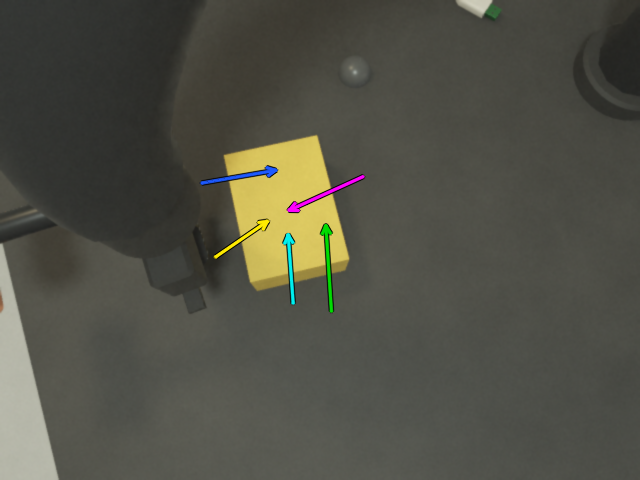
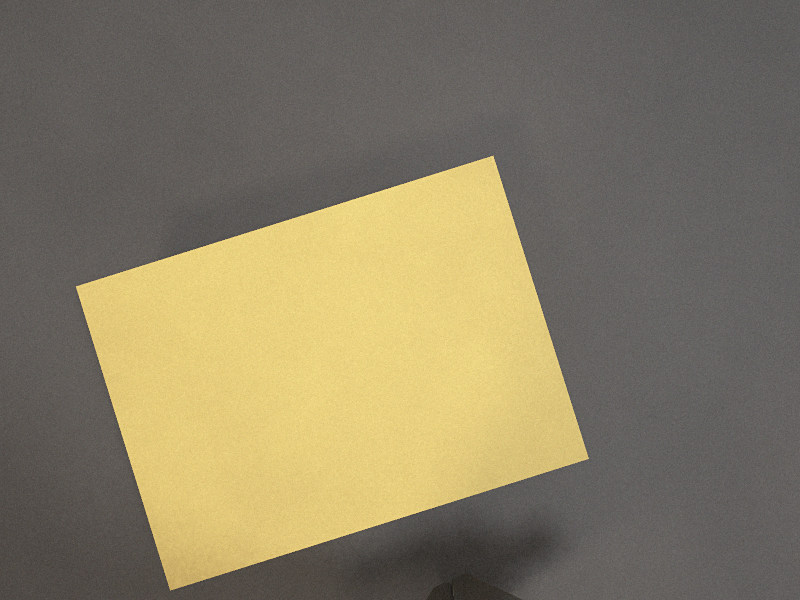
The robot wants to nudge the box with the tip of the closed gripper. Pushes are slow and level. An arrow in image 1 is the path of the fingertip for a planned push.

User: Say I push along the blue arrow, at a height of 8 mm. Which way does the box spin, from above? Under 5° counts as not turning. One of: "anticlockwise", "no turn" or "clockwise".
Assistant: clockwise
